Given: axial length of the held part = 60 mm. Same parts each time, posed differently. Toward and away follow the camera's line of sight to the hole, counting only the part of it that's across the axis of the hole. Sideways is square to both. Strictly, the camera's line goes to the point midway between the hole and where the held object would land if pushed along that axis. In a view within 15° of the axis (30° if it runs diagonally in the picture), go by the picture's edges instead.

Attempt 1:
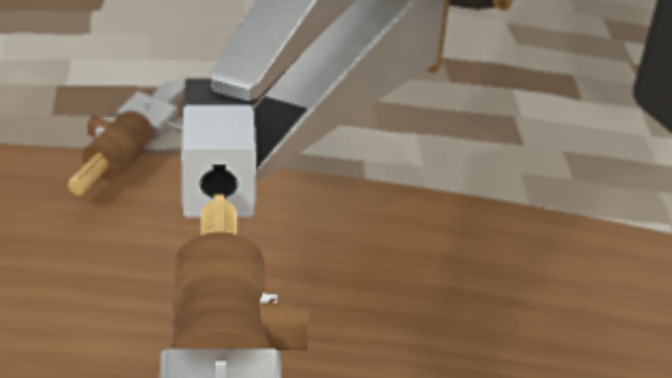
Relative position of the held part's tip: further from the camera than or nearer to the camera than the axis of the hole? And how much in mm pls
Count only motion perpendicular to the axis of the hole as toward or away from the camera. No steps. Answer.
0.0 mm
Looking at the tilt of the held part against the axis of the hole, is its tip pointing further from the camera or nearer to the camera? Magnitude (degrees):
0°
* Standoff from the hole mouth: 8.1 mm

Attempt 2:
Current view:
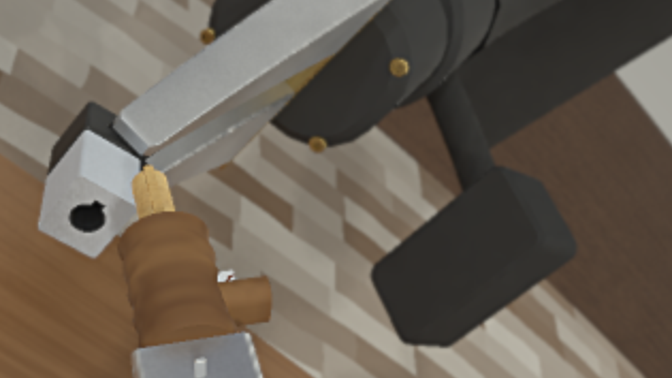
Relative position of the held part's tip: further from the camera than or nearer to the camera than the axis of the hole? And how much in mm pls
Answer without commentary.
14.6 mm nearer
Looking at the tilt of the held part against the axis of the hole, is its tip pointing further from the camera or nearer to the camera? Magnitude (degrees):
6° nearer
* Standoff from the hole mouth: 8.6 mm

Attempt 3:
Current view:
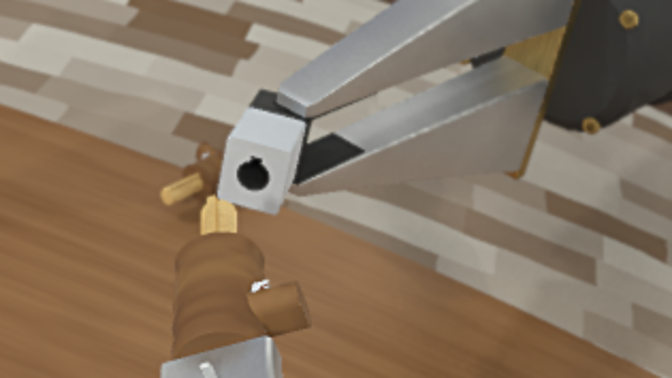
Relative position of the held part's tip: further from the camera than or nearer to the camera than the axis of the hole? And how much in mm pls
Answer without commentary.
6.3 mm nearer
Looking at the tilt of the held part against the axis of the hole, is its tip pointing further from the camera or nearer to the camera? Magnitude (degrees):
0°
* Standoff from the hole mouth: 26.7 mm

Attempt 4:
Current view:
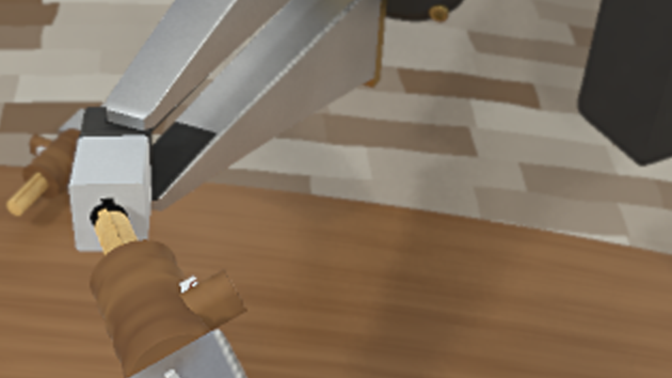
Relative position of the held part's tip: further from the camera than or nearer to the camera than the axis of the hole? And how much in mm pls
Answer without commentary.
2.1 mm nearer
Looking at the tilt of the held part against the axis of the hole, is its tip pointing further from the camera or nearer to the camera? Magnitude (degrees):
4° further
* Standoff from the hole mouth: 4.6 mm
